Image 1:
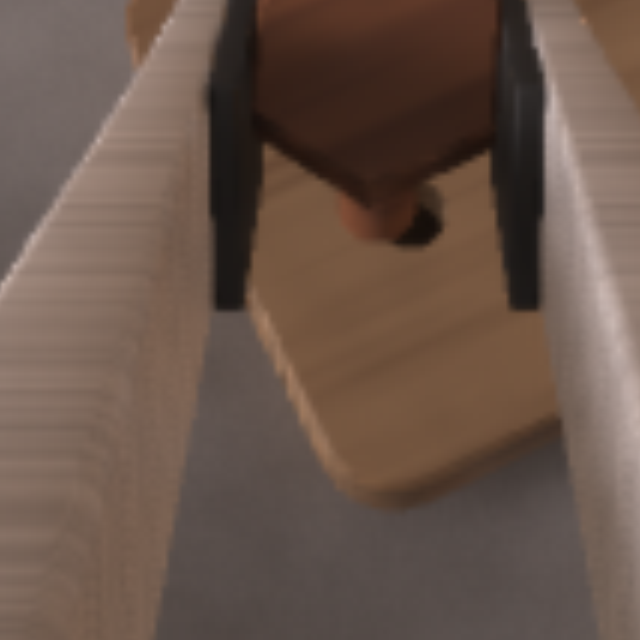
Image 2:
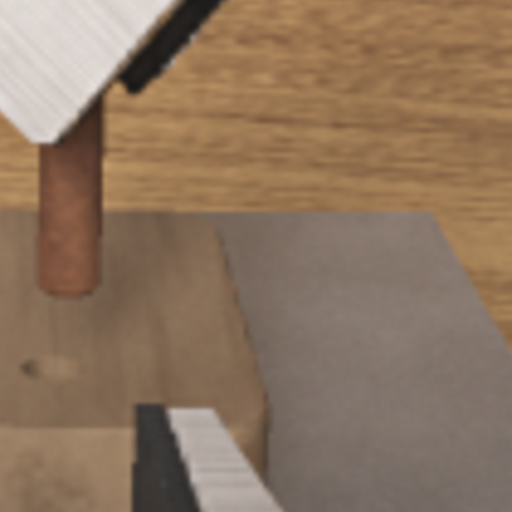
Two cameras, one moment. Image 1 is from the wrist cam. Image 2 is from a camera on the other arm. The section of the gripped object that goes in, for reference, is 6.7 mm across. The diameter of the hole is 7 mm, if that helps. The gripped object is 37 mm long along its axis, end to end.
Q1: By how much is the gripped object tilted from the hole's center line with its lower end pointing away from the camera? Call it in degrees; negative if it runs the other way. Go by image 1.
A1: 0
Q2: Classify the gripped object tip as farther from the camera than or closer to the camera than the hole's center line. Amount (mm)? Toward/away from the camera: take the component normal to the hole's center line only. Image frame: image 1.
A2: Closer, 3 mm
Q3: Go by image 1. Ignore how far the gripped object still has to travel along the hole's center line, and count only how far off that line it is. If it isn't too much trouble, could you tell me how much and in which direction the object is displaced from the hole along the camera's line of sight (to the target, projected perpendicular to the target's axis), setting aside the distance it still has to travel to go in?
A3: 3 mm toward the camera
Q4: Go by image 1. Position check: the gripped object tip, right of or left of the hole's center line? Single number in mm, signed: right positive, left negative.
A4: -3
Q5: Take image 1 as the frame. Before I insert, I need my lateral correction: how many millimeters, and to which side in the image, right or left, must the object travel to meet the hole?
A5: 3 mm, right
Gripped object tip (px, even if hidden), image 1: (376, 209)
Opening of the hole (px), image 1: (409, 212)
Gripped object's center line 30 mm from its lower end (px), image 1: (376, 89)
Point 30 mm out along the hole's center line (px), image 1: (415, 101)
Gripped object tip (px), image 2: (68, 289)
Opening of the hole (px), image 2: (53, 368)
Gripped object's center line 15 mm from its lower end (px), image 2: (71, 151)
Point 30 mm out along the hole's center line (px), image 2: (59, 99)
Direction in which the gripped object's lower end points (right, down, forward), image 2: [0.00, 0.90, 0.44]
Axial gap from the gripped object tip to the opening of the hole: 11 mm
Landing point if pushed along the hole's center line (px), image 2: (65, 382)
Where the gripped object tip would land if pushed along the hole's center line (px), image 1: (376, 243)
